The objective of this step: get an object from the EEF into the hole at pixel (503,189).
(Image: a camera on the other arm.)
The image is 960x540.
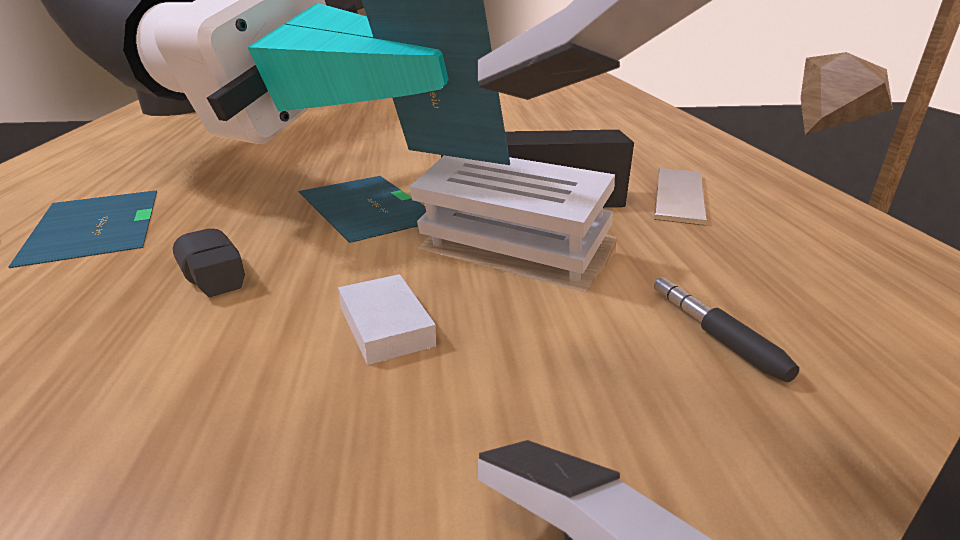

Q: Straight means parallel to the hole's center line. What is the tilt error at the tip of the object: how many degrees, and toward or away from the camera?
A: 5° away from the camera
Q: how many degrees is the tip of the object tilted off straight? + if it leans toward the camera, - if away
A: -5°
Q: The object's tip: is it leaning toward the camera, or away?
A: away
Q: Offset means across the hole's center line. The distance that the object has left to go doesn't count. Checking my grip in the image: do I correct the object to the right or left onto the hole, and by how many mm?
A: Right, 18 mm
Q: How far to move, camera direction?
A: 23 mm toward the camera.
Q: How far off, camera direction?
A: 23 mm too far from the camera.
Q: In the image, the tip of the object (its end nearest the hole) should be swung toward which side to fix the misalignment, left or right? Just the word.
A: left
